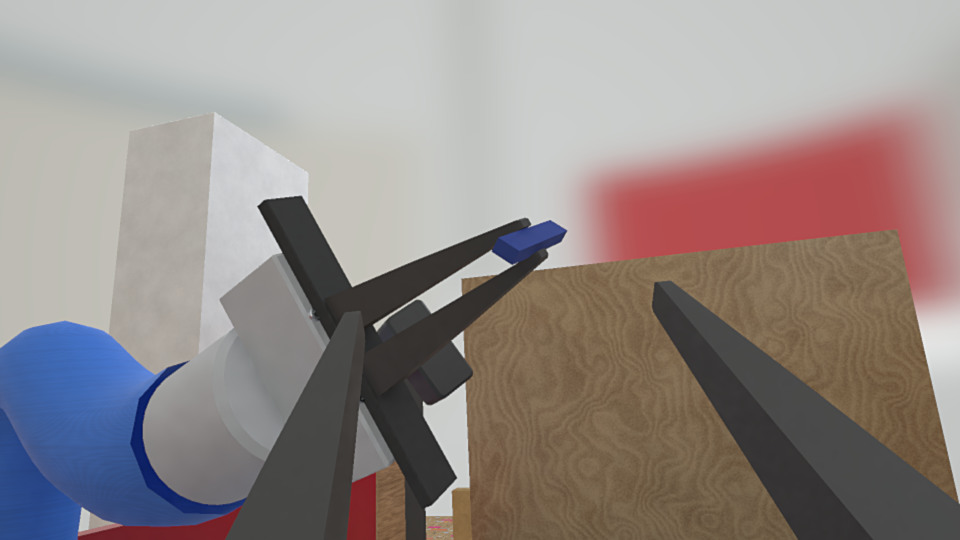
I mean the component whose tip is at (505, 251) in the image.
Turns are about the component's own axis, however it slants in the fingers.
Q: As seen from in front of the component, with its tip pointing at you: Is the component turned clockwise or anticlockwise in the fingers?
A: anticlockwise
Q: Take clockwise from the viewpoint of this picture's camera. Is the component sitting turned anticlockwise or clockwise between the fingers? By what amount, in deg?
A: 30° anticlockwise
